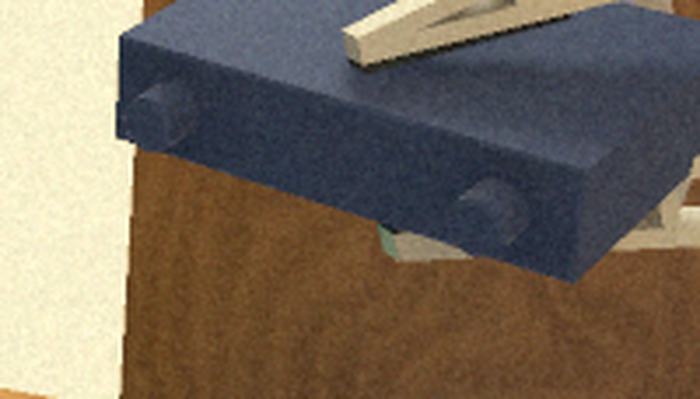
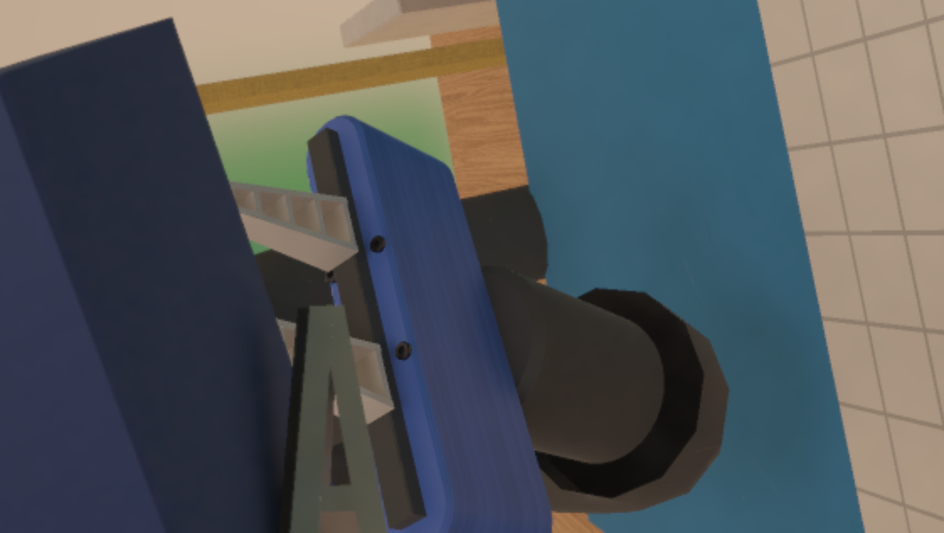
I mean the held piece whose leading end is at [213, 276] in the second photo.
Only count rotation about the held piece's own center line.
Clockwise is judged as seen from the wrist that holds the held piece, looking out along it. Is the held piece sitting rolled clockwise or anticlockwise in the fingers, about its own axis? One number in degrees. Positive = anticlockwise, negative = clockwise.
16

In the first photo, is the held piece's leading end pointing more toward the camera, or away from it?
toward

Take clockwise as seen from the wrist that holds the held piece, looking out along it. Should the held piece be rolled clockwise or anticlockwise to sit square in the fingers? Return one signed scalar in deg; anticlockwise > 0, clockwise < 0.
-16

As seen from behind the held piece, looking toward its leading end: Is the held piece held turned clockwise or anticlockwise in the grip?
anticlockwise
